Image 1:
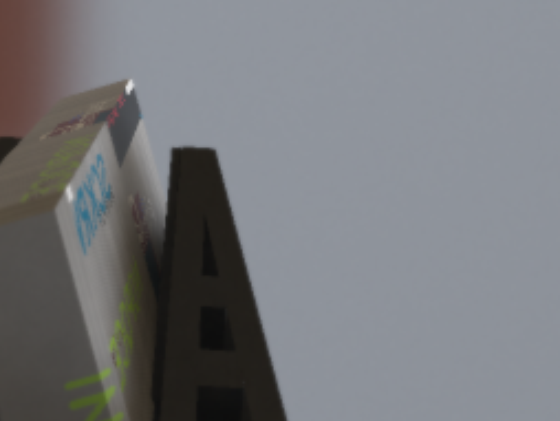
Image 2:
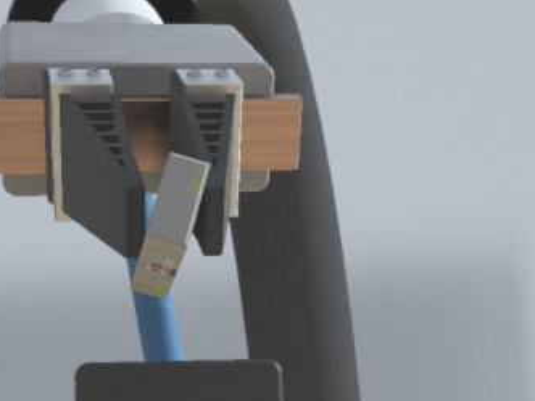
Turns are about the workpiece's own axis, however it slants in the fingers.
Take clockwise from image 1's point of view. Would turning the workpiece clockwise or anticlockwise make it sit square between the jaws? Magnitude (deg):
Clockwise, 19°

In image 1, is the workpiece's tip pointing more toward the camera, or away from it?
Away

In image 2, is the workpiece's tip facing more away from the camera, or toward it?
Toward
